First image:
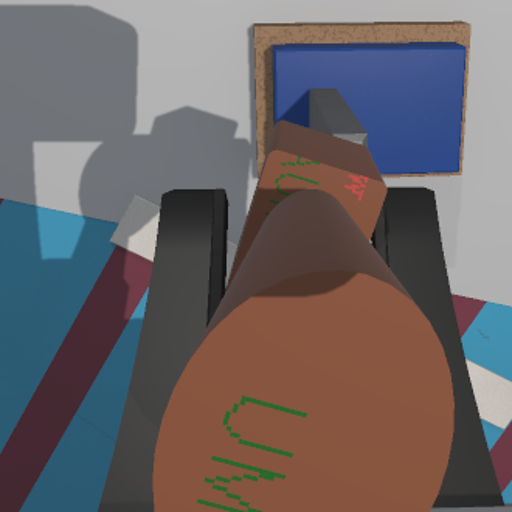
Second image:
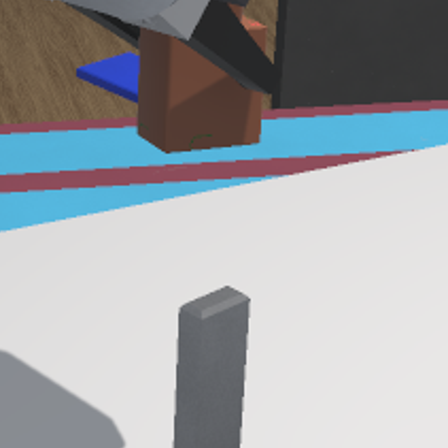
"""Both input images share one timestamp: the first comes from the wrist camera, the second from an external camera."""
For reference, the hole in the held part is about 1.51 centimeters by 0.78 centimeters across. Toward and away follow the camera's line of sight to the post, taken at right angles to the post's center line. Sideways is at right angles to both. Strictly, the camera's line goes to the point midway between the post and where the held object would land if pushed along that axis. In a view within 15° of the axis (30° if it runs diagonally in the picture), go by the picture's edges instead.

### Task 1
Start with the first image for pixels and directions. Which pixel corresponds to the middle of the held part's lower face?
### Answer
(301, 201)
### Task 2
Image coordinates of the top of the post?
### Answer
(350, 171)
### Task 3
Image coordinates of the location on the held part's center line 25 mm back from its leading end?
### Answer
(302, 257)
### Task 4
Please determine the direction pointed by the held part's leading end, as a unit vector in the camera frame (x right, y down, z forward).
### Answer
[-0.02, -0.22, 0.98]
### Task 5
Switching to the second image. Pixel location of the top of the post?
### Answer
(215, 297)
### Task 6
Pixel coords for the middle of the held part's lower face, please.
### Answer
(198, 139)
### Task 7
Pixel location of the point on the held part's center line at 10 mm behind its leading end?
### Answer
(200, 90)
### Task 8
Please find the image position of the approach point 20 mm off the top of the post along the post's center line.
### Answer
(220, 208)
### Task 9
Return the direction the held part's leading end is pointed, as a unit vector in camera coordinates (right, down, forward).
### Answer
[-0.03, 0.89, 0.45]
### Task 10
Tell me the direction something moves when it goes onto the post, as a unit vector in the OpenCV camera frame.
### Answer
[-0.03, 0.84, 0.55]
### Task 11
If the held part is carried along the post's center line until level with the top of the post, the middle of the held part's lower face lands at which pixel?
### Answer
(192, 270)
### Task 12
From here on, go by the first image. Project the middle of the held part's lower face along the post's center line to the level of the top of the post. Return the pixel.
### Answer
(288, 148)
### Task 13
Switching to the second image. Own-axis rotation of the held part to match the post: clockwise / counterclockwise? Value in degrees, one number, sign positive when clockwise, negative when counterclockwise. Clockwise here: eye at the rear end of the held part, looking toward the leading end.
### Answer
-18
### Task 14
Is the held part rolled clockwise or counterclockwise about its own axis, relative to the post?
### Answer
Clockwise
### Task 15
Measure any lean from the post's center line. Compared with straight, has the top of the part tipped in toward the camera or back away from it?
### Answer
It has tipped 7 degrees back away from the camera.
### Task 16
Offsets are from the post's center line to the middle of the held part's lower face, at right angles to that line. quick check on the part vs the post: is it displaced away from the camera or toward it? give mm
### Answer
away from the camera, 11.6 mm
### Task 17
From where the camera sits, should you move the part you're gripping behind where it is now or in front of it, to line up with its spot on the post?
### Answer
In front
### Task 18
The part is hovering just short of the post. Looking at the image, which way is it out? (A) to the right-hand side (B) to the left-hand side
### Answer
B
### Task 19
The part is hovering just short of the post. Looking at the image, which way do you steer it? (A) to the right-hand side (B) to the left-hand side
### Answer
A
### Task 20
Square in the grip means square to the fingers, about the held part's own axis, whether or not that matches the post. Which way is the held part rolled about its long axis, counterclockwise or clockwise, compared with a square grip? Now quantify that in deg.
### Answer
Clockwise, 18 degrees
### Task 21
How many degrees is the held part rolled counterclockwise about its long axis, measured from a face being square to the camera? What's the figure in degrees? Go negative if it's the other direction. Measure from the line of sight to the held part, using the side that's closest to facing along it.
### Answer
27
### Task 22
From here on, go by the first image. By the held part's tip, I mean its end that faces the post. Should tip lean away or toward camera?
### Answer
toward
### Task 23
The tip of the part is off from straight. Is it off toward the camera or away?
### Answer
away
